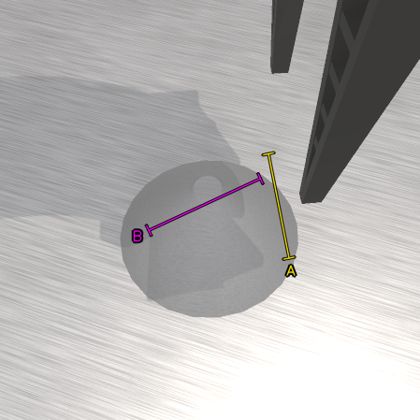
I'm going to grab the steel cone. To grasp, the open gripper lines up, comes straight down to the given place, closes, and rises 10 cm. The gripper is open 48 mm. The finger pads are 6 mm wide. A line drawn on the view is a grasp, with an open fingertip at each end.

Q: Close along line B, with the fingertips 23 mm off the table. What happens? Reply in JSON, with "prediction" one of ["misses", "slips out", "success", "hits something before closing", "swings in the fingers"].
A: {"prediction": "slips out"}
